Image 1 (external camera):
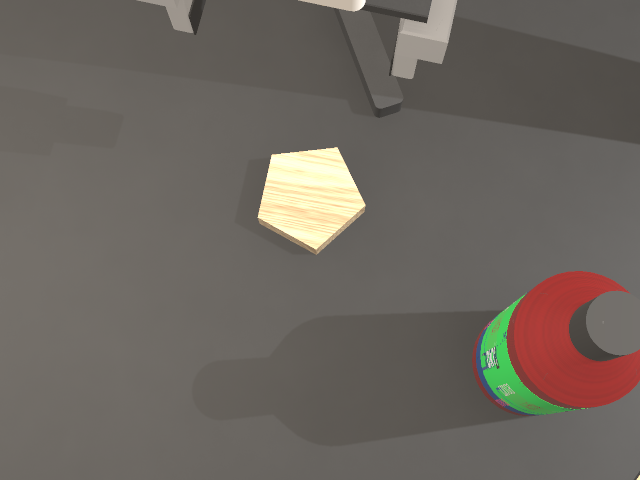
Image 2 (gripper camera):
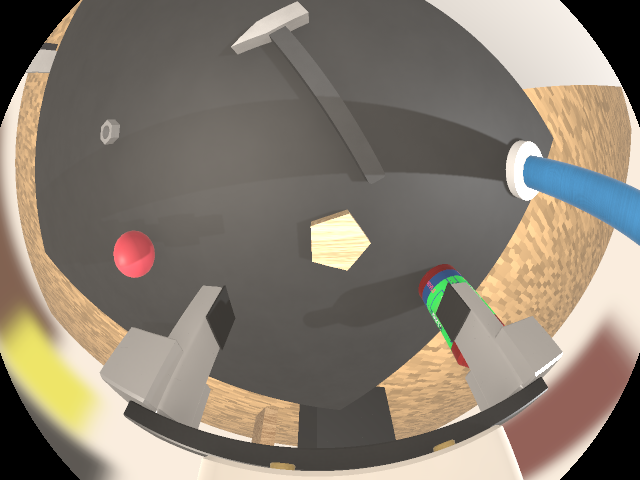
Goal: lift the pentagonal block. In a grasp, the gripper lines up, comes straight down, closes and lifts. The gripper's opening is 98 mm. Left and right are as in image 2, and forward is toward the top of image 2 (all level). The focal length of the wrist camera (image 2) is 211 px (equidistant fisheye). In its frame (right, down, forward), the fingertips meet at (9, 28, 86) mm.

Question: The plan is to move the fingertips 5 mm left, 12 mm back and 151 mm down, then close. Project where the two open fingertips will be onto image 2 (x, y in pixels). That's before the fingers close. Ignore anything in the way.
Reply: (278, 220) and (366, 220)

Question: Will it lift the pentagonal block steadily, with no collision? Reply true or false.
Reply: false

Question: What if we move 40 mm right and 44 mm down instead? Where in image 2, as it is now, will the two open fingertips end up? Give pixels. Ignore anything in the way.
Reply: (319, 256) and (457, 254)

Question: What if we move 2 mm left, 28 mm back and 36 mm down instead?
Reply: (255, 300) and (402, 298)
